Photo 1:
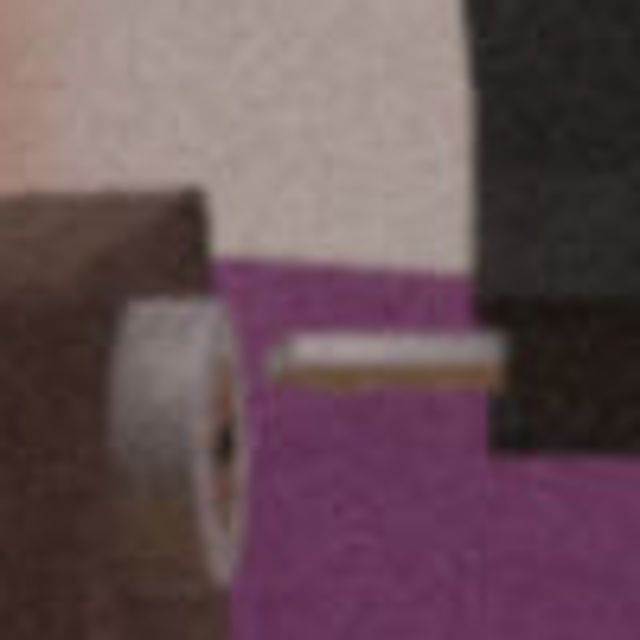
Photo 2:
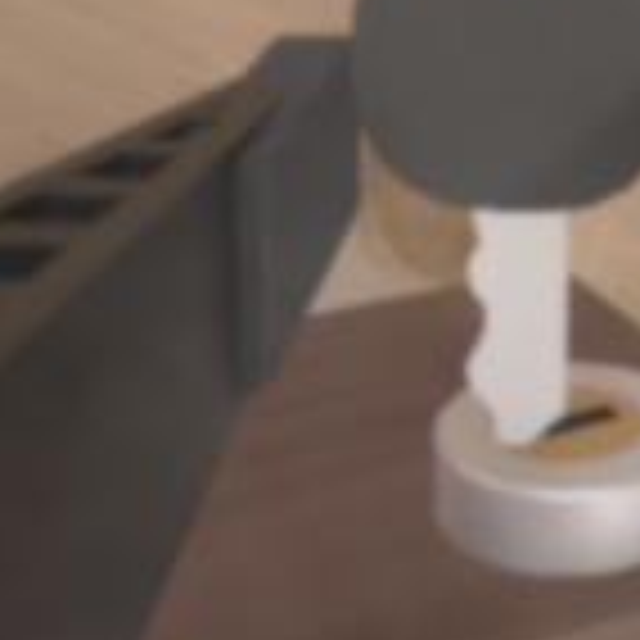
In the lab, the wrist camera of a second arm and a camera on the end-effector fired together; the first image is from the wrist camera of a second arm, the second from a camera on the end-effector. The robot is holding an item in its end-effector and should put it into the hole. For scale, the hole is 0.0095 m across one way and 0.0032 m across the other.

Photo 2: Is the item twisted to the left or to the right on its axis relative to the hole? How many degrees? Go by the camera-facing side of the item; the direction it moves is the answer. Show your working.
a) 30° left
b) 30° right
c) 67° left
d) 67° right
Across its leading end, its midline runs from (498, 436) to (528, 437)
Matched to the hole, that would run from (500, 440) to (527, 433)
So it's rolled about 30° to the left
Answer: a
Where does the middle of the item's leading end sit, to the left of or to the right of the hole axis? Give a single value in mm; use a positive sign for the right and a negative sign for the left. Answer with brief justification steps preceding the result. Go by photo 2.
Leading end at (513, 437), hole at (570, 422)
Gap along the axis ≈ 3.0 mm
Pushed straight in, it lands at (513, 469)
Its miss has a component of 56.2 px to the left
Scale that way ≈ 11.17 px/mm
Offset = 56.2 / 11.17 = 5.0 mm
Answer: -5.0
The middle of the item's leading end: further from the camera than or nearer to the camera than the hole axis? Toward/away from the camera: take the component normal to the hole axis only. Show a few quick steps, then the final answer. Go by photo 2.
Photo 2: leading end at (513, 437), hole at (570, 422)
Photo 1: leading end at (268, 367), hole at (223, 445)
Let g be the gap along the axis, d the offset away from photo 2's camera, and s the offset to the right in photo 2
s ≈ -5.0 mm
In photo 2 it looks -1.1 mm out along the axis: 0.89 g + 0.45 d + 0.01 s = -1.1
In photo 1 it looks -6.9 mm across the axis (down is positive): 0.97 d - 0.23 s = -6.9
Solving: g = 3.0 mm, d = -8.3 mm
Answer: Nearer
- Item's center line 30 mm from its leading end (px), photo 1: (609, 364)
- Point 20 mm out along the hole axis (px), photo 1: (458, 443)
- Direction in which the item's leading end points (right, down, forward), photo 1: [-1.00, -0.01, 0.09]
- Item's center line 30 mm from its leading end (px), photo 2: (517, 98)
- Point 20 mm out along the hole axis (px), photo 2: (571, 211)
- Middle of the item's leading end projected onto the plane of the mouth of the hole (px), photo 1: (235, 367)
